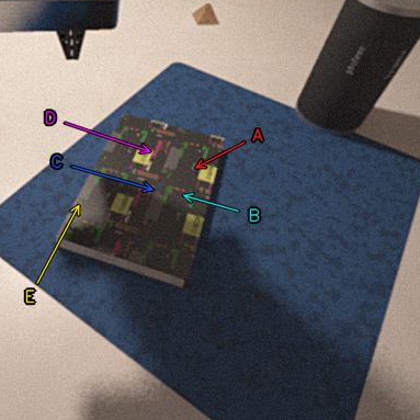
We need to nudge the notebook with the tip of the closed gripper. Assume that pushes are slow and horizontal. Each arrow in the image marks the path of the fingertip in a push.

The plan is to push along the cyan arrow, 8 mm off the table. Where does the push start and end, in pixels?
From (238, 211) to (184, 195)

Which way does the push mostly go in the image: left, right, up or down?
left

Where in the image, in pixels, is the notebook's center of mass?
(149, 187)

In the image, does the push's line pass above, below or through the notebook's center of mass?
Through it

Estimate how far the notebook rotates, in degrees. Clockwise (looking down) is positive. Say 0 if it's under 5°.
0
